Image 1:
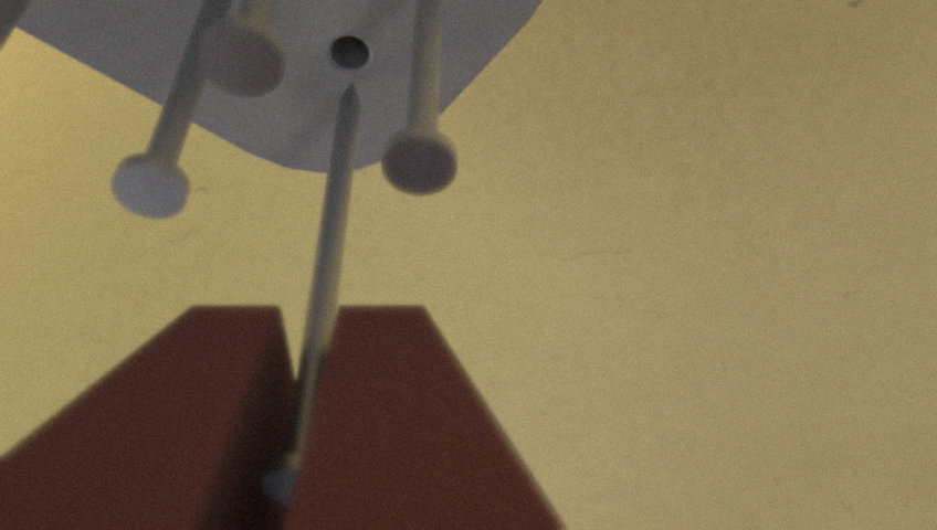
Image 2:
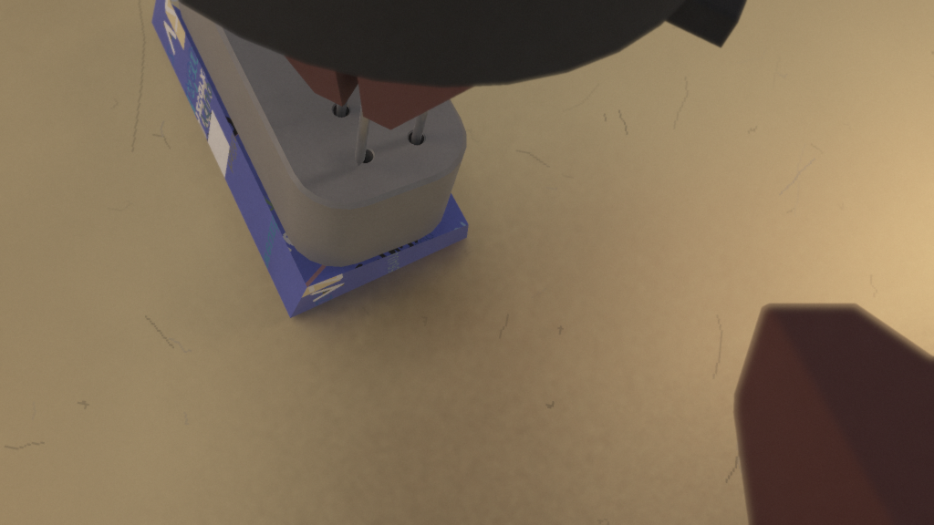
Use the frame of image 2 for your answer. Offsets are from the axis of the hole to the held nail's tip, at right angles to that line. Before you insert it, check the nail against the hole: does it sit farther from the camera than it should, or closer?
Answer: Closer
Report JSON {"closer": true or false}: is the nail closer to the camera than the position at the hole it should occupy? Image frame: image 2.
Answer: {"closer": true}
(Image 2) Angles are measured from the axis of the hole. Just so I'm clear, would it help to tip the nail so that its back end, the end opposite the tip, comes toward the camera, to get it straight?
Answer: No
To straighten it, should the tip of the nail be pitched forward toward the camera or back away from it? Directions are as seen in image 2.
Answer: The tip should be pitched forward toward the camera.
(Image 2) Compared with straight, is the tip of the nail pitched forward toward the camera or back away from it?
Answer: The tip is pitched back away from the camera.
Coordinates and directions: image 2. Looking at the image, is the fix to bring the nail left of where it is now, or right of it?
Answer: The fix is to bring it right.
